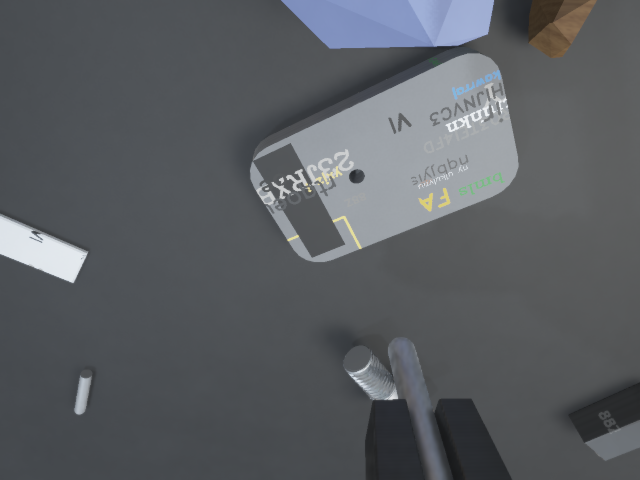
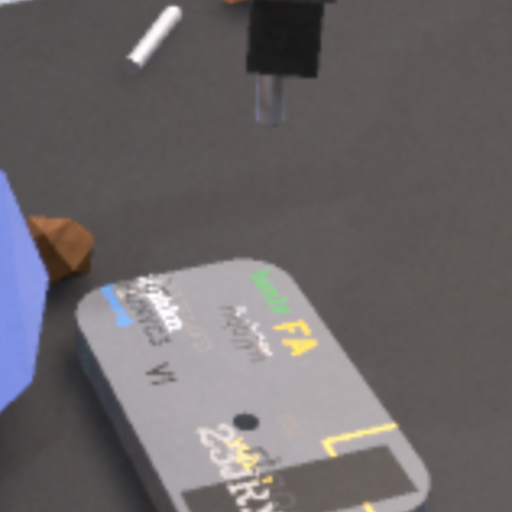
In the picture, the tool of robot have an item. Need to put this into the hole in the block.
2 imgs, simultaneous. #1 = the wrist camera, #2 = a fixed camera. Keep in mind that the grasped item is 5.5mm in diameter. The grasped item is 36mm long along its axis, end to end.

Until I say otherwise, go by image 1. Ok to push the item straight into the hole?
Yes. It's lined up and straight, so guide it straight in.
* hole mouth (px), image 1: (356, 176)
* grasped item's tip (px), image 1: (398, 340)
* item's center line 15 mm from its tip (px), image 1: (415, 405)
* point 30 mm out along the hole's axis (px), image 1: (368, 221)
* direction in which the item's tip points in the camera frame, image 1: [-0.04, -0.57, 0.82]
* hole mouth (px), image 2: (246, 422)
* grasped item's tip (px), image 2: (268, 126)
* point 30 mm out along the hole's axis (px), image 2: (254, 313)
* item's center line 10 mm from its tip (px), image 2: (271, 82)
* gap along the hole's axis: 76.0 mm
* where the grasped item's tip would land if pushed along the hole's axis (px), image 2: (246, 421)
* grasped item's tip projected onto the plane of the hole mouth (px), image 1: (357, 176)
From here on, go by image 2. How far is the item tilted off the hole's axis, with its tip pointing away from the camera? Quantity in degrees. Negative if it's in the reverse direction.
0
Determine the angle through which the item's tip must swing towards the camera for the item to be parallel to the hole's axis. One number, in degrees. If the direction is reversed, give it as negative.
0
